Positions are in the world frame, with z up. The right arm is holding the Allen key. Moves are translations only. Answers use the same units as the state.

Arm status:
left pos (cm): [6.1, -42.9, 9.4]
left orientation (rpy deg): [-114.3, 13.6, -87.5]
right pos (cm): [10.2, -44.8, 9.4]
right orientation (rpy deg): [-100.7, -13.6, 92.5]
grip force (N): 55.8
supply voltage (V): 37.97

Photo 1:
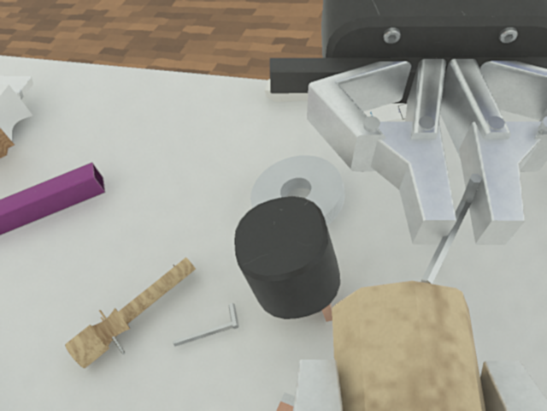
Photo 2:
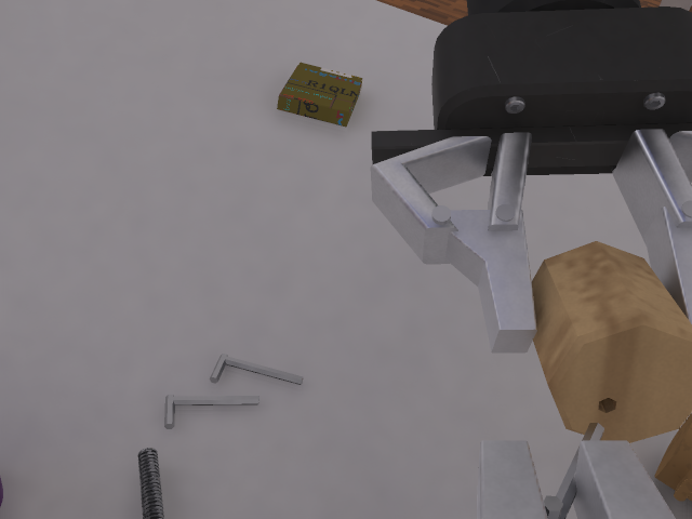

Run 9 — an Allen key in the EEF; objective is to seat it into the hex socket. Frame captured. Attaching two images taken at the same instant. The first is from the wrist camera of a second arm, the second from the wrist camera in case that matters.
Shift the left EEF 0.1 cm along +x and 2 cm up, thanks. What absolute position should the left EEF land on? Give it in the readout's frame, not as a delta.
[6.2, -42.9, 11.4]
